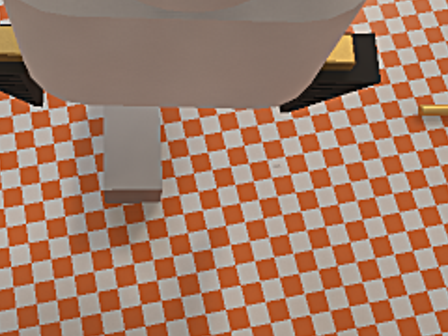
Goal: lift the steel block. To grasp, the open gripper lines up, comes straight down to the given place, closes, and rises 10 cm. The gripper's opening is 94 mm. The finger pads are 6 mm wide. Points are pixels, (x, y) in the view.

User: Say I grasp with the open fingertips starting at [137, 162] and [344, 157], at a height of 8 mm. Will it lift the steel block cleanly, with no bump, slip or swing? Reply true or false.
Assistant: false
